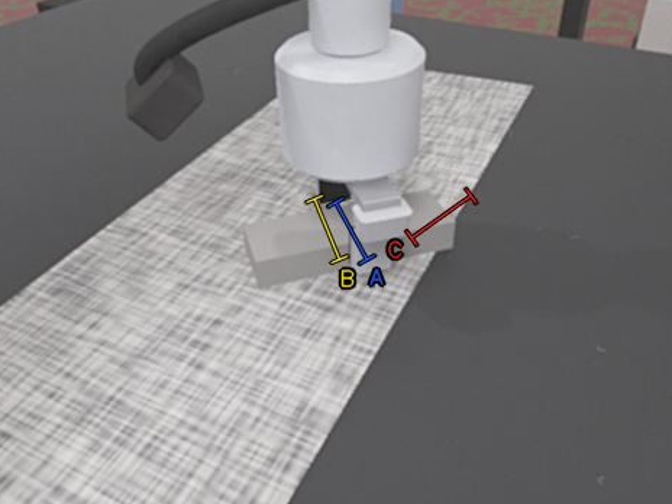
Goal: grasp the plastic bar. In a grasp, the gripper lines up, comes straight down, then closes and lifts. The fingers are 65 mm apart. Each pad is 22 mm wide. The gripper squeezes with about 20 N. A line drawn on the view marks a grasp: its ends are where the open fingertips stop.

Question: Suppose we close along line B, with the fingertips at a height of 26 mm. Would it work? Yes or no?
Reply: No
